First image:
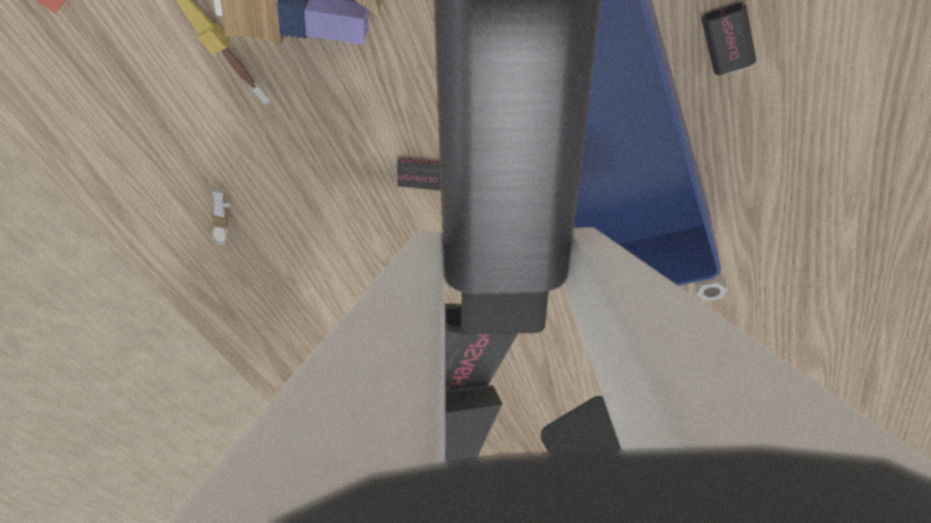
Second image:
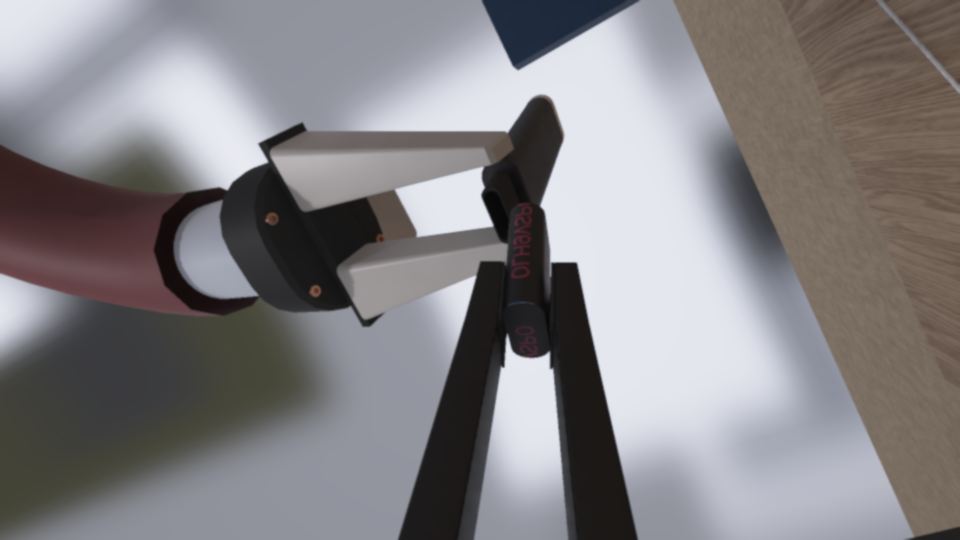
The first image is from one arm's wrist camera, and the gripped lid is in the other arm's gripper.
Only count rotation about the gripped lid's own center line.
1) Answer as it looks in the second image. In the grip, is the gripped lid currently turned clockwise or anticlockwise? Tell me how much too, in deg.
Anticlockwise, 7 degrees

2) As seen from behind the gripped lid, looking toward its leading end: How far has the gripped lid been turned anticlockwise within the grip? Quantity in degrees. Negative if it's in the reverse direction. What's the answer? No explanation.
7

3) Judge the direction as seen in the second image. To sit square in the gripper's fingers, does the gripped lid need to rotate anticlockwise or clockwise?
Clockwise

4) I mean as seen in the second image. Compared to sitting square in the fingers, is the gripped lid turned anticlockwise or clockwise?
Anticlockwise
